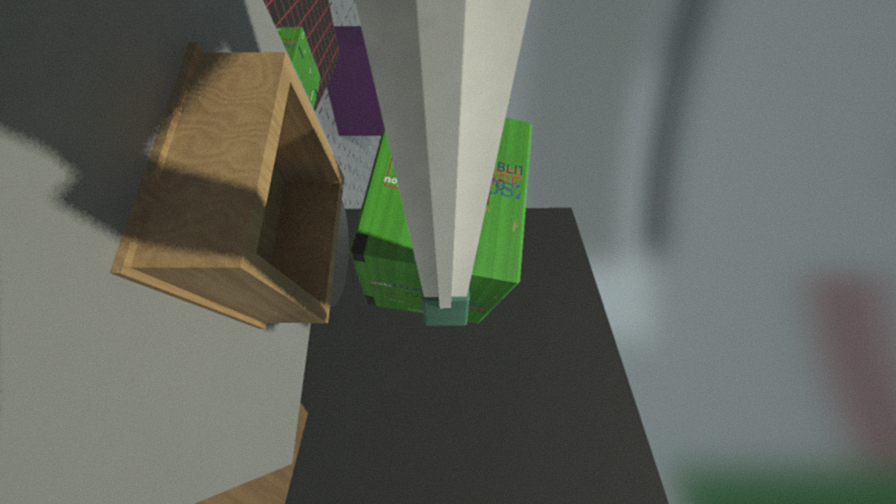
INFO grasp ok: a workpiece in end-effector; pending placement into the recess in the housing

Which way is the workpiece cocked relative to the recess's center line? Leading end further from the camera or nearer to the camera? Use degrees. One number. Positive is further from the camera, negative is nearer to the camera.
-2
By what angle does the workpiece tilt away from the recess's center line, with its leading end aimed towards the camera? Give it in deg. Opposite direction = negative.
2
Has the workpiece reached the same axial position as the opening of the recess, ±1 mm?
no
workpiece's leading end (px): [377, 210]
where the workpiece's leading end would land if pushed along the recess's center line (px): [307, 210]
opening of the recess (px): [309, 207]
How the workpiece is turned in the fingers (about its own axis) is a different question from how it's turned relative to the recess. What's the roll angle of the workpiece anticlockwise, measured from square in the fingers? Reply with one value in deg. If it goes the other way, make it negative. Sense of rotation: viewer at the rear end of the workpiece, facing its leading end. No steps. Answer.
14
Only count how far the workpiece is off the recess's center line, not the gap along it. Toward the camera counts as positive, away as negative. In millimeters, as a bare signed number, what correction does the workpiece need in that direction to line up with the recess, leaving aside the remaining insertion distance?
-2.5
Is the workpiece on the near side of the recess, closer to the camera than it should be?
Yes
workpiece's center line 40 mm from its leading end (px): [489, 231]
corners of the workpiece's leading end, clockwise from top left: [391, 97], [393, 186], [366, 300], [349, 250]
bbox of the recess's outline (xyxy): [256, 81, 340, 305]
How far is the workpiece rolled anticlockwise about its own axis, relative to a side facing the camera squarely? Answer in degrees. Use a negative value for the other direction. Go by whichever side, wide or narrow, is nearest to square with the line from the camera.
-27
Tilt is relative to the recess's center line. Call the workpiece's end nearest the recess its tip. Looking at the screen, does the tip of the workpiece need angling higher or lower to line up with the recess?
Lower
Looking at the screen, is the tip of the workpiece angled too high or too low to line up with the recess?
Too high
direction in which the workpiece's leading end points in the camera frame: [-0.98, -0.18, -0.05]
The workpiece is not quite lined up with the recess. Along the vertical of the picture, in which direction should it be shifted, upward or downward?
Upward
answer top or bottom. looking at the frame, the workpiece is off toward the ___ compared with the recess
bottom
